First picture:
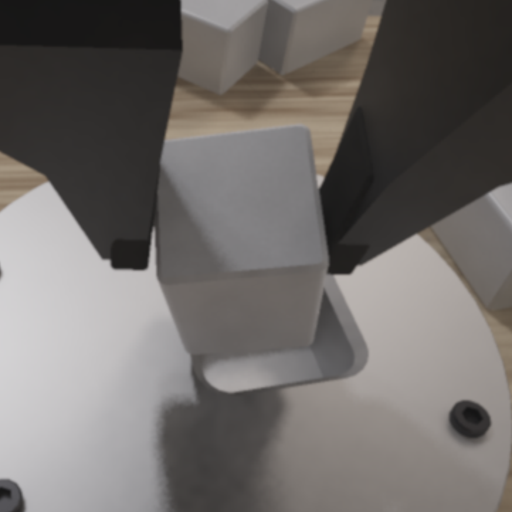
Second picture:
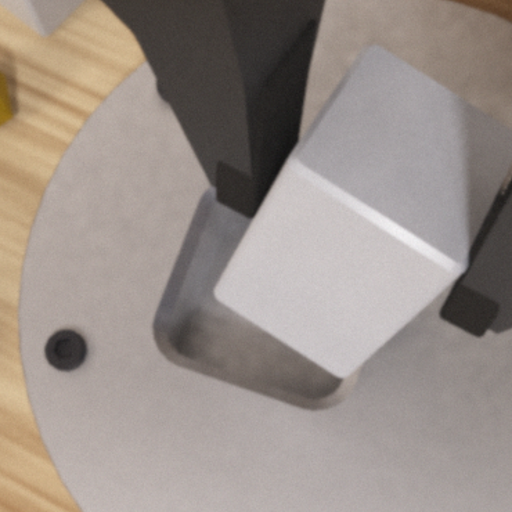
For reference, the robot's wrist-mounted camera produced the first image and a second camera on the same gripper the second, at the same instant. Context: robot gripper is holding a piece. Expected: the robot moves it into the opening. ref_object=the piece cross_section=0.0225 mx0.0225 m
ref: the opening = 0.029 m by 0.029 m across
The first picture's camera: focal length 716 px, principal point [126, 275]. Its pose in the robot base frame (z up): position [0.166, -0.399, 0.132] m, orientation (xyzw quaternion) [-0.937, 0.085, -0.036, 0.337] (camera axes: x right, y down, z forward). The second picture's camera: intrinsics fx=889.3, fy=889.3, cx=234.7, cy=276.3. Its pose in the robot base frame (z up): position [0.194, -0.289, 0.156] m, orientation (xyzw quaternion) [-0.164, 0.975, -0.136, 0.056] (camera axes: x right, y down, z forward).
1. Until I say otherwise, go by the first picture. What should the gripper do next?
Swing the piece's top 5.5° to the right and 19.8° away from the viewer, pivoting on its bottom. Twist it 10.9° anticlockwise, as seen from its top. Move the piece 4.8 mm to the right and 3.0 mm away from the viewer. Then guide it straight in.
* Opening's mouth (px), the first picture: [265, 313]
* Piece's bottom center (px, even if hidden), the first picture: [243, 292]
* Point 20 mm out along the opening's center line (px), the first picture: [283, 243]
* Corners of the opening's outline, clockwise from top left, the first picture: [174, 266], [310, 248], [365, 365], [211, 390]
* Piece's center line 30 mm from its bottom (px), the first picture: [236, 218]
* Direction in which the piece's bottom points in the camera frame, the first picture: [0.18, 0.37, 0.91]
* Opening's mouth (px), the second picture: [274, 288]
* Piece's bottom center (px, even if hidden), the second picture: [310, 282]
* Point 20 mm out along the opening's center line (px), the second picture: [271, 248]
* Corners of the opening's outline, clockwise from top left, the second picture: [219, 180], [390, 233], [334, 406], [156, 345]
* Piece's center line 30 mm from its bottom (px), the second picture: [394, 175]
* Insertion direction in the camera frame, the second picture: [0.07, 0.28, 0.96]
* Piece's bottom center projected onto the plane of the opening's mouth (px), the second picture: [310, 297]
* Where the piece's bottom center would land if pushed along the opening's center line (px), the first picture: [237, 319]
